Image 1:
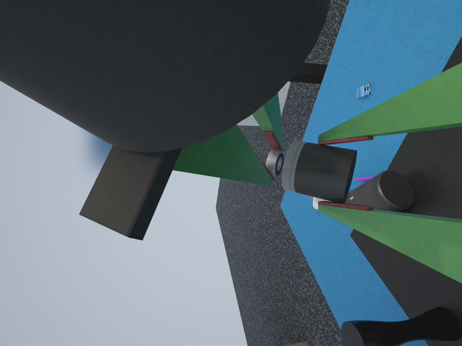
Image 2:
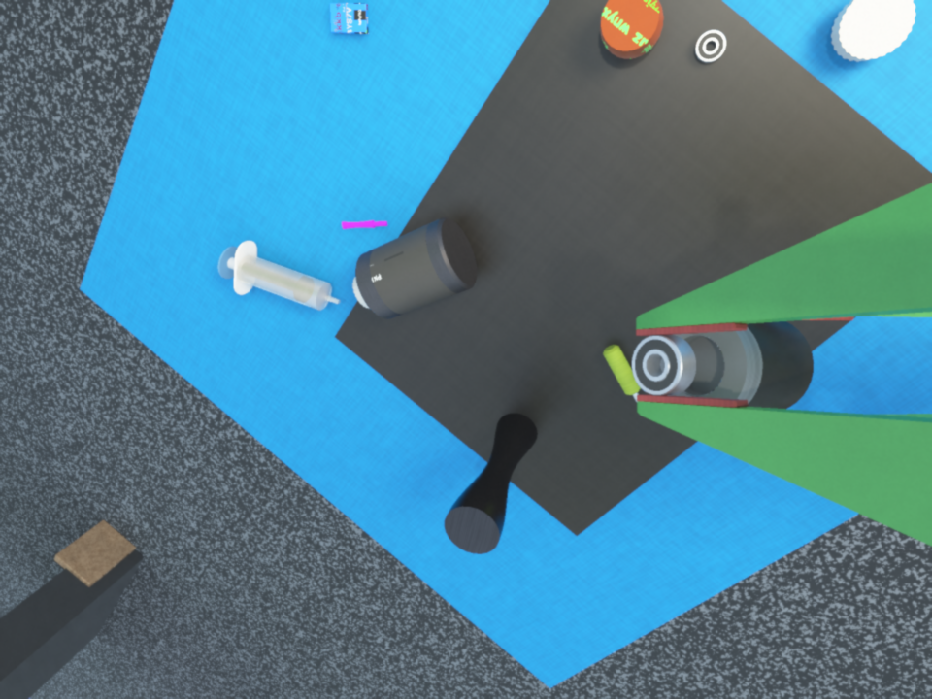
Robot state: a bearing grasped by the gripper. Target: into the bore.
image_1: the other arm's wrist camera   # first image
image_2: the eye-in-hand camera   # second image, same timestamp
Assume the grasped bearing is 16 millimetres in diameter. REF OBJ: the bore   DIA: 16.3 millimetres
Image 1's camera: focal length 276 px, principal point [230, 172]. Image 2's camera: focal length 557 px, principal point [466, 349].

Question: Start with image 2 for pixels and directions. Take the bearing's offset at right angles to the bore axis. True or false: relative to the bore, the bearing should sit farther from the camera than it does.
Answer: False
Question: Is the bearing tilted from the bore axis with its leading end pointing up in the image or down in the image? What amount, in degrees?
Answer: Up, 0.5°
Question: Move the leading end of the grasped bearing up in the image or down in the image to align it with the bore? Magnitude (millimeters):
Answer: 0 mm
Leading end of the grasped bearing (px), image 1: [279, 164]
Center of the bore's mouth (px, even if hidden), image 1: [290, 165]
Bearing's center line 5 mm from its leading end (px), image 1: [271, 162]
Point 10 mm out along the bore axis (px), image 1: [274, 162]
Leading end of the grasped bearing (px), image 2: [669, 364]
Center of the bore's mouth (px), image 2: [695, 365]
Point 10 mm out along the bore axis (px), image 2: [671, 365]
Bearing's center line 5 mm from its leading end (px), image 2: [657, 365]
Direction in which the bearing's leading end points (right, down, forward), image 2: [0.84, 0.00, 0.54]
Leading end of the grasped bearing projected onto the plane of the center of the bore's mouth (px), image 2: [687, 364]
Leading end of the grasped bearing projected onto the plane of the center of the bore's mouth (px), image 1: [291, 166]
